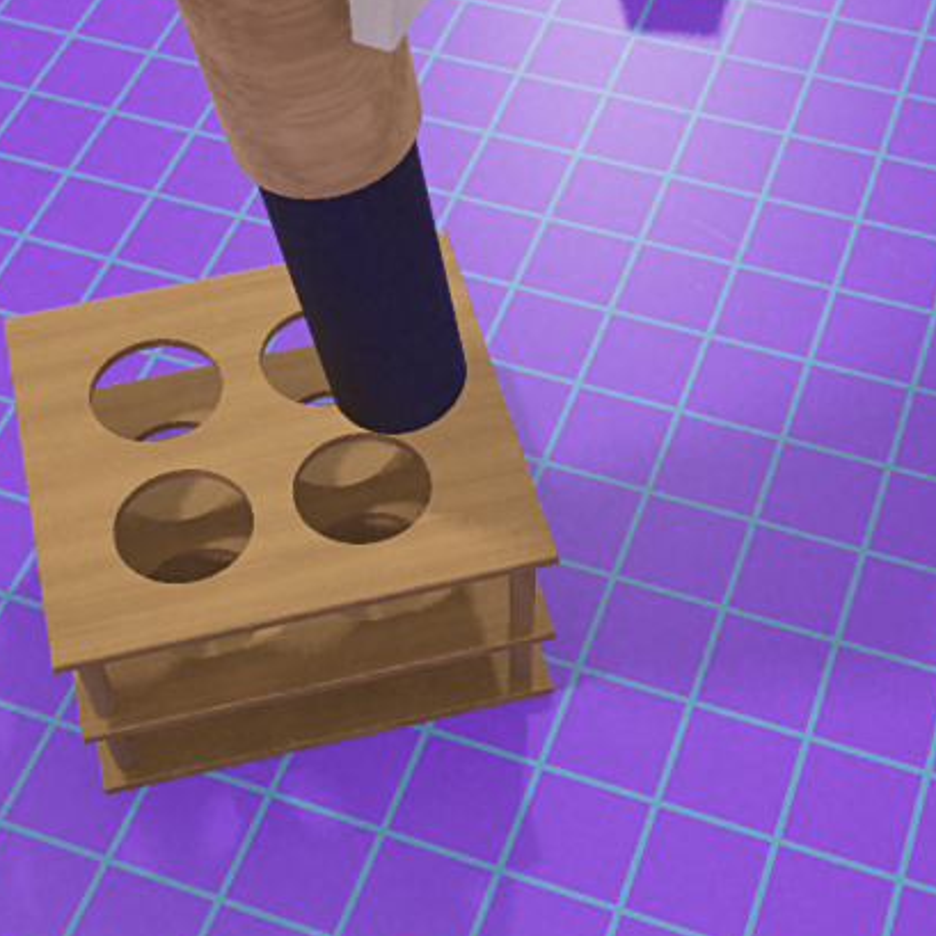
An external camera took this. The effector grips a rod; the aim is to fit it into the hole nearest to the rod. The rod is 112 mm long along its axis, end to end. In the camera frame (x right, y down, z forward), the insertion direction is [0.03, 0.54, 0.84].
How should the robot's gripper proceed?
Swing the rod's back end 7° right and 6° farther from the camera, pivoting on its tip. Move the rod 8.9 mm left and 2.3 mm closer to the camera. Then push it straight in.
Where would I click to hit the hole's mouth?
(362, 487)
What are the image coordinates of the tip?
(399, 380)
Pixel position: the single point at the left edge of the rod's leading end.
(341, 390)
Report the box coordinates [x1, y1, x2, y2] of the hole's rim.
[292, 432, 431, 543]
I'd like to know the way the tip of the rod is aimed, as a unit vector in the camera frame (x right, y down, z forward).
[0.14, 0.43, 0.89]
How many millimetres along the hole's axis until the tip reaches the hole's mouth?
27.1 mm
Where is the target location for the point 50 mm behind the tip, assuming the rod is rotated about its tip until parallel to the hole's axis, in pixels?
(383, 168)
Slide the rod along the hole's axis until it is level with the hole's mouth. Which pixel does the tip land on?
(407, 473)
